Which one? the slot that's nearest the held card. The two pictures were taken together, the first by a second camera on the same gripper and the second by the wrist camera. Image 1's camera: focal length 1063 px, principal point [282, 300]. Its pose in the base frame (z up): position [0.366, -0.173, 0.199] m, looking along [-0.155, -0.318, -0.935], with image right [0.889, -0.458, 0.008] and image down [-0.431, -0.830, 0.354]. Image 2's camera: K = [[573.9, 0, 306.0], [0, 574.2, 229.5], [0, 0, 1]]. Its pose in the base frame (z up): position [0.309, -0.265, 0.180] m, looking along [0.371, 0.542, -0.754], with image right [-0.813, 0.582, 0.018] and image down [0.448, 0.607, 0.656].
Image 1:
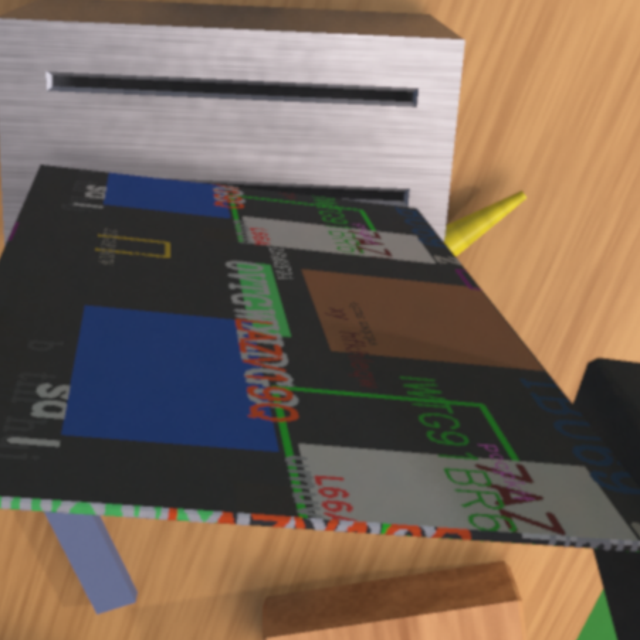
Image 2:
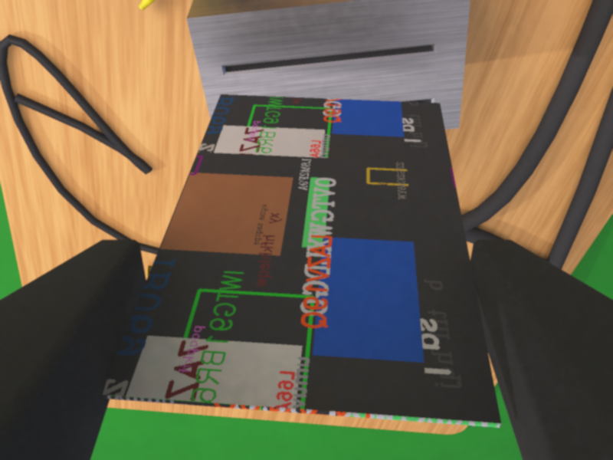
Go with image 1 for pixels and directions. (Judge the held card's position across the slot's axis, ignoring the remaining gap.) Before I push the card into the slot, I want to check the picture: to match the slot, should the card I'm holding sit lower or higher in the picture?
lower
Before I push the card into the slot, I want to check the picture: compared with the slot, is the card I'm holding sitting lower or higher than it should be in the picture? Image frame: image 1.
higher
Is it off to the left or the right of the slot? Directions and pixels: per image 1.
right
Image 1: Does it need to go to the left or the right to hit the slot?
left
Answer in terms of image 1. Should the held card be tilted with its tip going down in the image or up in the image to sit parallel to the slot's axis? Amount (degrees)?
Down, 1 degree
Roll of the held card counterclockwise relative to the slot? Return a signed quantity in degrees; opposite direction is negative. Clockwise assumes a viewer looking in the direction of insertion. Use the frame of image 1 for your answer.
-6
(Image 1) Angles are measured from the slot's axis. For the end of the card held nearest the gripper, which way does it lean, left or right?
right
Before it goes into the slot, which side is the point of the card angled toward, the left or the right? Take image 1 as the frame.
It's angled toward the left.
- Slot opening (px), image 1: [230, 190]
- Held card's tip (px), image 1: [233, 189]
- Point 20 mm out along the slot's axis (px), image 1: [224, 227]
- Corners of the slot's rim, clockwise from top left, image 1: [58, 177], [401, 192], [400, 202], [58, 188]
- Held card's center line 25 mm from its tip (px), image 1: [246, 244]
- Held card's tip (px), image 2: [329, 99]
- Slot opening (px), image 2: [328, 59]
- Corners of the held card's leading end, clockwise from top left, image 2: [226, 94], [434, 102], [433, 105], [226, 97]
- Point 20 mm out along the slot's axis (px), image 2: [332, 96]
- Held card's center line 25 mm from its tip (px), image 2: [323, 156]
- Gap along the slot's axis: 1.41 cm
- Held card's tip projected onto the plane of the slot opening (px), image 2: [326, 73]
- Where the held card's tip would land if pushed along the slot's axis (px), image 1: [236, 166]
